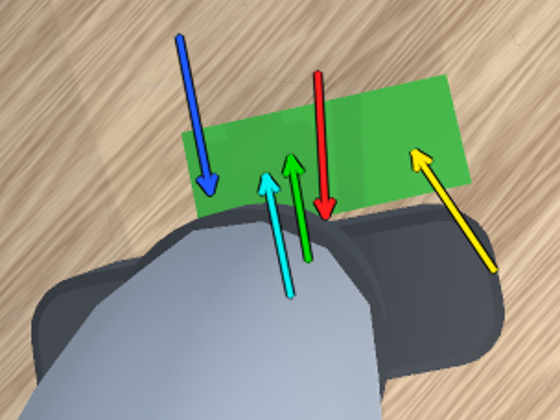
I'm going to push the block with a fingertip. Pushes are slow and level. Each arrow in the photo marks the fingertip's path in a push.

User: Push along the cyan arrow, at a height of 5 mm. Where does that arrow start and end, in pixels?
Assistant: From (290, 295) to (266, 176)

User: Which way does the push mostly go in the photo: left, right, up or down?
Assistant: up

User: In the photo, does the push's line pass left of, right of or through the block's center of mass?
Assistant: Left of it

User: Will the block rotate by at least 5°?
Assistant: Yes
